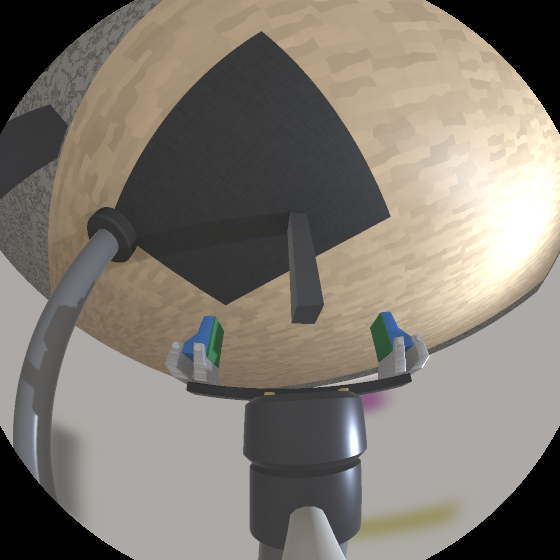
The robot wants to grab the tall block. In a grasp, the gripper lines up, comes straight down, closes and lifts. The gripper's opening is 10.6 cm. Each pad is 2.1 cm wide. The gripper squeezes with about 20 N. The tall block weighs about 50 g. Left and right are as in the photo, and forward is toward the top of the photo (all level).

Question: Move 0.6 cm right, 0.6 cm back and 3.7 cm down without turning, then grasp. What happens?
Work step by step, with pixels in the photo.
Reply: Open fingertips: (237, 287) and (366, 285)
Their height above the table: 9.3 cm
Way in: clear.
The fingers overlap it by 2.7 cm from their tips.
Width at the pads: 1.9 cm
Once gripped, the pads press on it head-on.
Weight: about 50 g
Center of mass: (300, 257), 0.1 cm horizontally from the middle of where it's gripped
The pads can hold that.
Answer: It's held firmly, and lifts cleanly.

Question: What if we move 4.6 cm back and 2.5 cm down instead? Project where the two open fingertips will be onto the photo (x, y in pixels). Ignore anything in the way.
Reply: (236, 324) and (349, 322)

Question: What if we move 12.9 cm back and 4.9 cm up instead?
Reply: (245, 411) and (336, 409)

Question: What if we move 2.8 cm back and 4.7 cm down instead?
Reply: (236, 294) and (350, 292)

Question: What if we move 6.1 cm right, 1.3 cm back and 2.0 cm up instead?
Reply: (310, 360) and (434, 343)
